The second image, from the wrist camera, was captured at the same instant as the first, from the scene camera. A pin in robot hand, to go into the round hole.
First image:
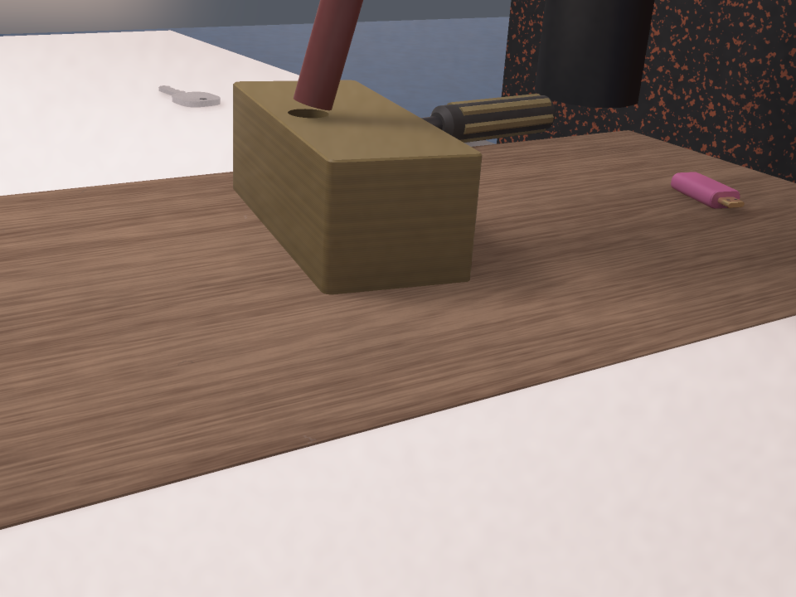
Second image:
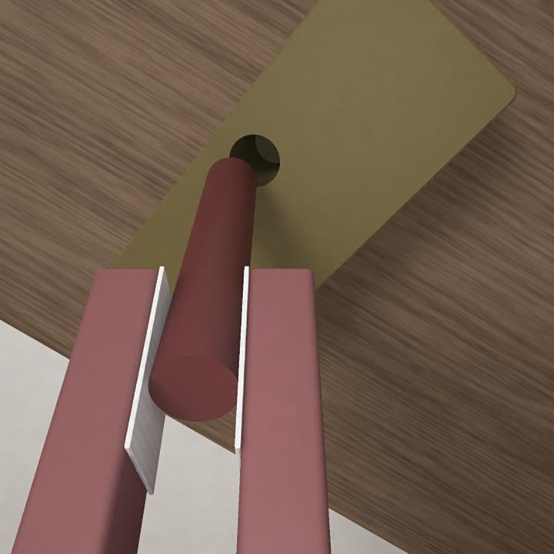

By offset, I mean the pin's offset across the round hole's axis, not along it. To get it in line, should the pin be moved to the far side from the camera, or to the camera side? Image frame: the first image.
To the far side from the camera, 6.8 mm.
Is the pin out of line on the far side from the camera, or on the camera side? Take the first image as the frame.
On the camera side, 6.8 mm.
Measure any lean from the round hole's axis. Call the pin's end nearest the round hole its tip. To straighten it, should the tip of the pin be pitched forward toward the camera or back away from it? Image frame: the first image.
The tip should be pitched back away from the camera.
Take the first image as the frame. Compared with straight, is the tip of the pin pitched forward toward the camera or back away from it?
The tip is pitched forward toward the camera.
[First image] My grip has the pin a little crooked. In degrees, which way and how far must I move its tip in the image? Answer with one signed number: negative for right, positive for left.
-13.9°
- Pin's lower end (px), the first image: [312, 103]
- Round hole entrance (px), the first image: [308, 113]
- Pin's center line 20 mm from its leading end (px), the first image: [329, 45]
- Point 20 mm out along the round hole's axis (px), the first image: [310, 53]
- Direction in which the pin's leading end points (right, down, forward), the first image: [-0.30, 0.90, 0.31]
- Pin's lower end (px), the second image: [231, 181]
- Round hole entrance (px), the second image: [254, 161]
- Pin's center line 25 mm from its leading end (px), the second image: [223, 225]
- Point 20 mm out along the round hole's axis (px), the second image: [236, 176]
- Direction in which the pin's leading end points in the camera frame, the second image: [0.00, -0.55, 0.84]
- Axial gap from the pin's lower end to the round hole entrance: 4.8 mm
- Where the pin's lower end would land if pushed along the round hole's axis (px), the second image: [236, 177]
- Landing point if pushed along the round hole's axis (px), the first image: [312, 118]
